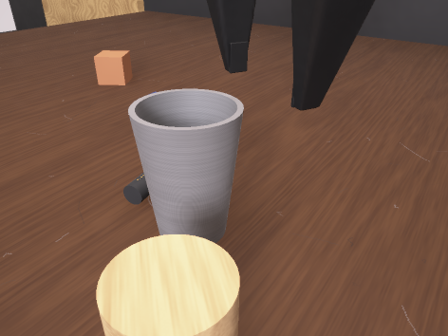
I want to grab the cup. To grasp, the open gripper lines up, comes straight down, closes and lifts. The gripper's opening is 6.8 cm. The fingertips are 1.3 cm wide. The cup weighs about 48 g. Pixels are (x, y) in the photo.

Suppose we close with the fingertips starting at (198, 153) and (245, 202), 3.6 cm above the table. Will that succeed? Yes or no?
Yes
